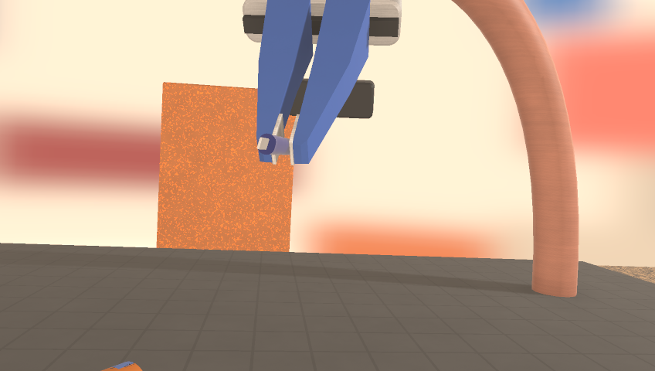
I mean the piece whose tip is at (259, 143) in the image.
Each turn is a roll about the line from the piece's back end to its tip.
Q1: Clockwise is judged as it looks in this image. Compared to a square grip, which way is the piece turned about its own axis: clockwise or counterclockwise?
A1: Clockwise
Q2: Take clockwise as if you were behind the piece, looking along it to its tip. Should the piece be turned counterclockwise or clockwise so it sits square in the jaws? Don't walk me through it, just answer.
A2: Clockwise
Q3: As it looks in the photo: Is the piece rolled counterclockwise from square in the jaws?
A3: No
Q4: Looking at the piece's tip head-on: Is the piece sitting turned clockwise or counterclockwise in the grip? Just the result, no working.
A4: Clockwise
